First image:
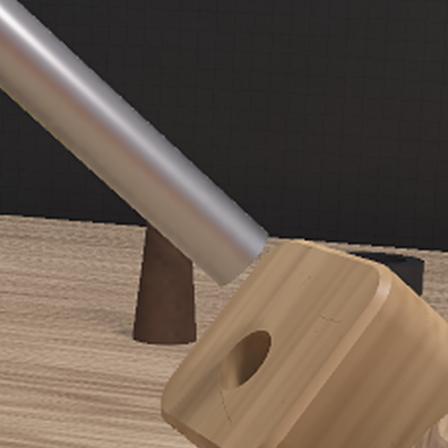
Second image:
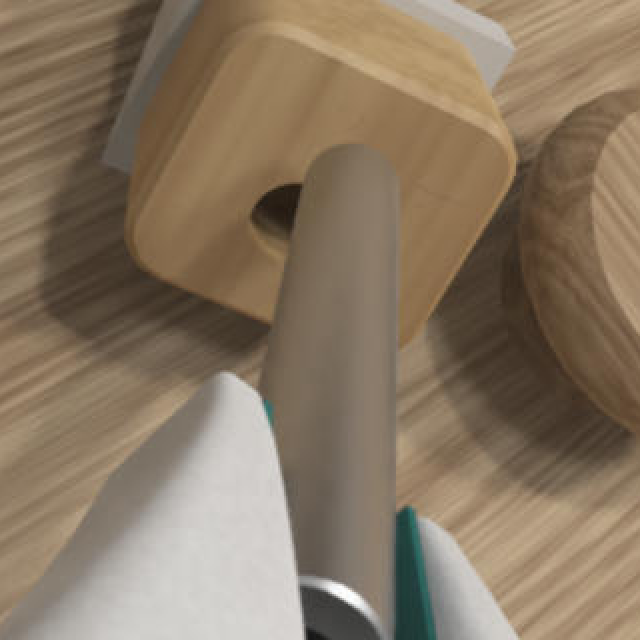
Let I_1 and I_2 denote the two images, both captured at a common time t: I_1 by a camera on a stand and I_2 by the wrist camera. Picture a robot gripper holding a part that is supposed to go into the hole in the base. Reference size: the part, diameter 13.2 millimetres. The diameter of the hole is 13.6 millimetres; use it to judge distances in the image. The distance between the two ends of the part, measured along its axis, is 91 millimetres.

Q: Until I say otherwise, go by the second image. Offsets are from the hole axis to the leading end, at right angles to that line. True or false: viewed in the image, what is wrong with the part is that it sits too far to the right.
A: True
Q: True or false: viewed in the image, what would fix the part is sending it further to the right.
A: False
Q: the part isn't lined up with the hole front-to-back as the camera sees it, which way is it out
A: forward, toward the camera
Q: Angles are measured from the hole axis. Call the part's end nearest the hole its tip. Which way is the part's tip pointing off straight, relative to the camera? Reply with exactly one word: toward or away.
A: away
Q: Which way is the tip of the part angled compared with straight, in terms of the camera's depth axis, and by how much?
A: Away from the camera, 8°
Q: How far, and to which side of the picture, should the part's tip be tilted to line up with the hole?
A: 7° to the left
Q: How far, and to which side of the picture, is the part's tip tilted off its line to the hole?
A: 7° to the right
